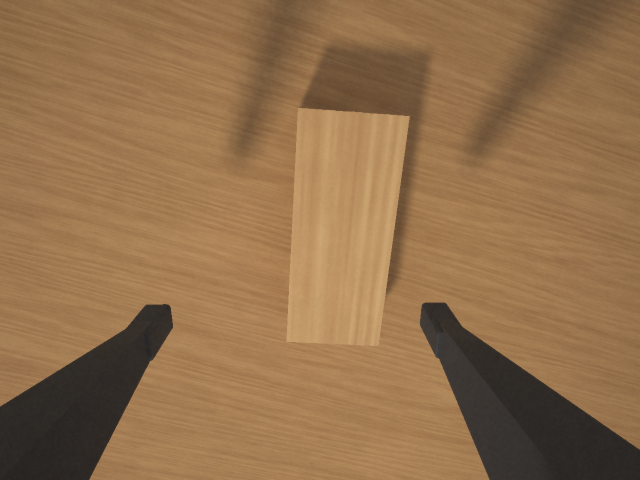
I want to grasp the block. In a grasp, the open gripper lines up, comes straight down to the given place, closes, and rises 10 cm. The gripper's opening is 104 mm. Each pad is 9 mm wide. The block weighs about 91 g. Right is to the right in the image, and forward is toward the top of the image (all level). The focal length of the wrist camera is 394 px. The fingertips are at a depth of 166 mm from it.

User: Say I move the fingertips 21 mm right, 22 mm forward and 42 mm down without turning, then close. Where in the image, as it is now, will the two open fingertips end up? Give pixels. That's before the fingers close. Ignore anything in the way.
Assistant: (237, 234) and (443, 233)

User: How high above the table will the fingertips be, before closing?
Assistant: 17 mm

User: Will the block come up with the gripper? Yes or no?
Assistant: Yes

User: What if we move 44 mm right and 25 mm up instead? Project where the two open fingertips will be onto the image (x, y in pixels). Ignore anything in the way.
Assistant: (273, 350) and (559, 348)

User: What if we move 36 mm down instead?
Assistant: (195, 280) and (401, 279)

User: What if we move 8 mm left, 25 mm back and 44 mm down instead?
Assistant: (189, 316) and (380, 315)

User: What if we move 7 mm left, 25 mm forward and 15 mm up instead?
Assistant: (130, 276) and (416, 275)

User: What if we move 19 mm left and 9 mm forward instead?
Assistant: (121, 297) and (376, 295)

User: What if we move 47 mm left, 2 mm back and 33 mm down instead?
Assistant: (98, 288) and (309, 287)

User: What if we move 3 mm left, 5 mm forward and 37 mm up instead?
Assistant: (122, 361) and (442, 358)
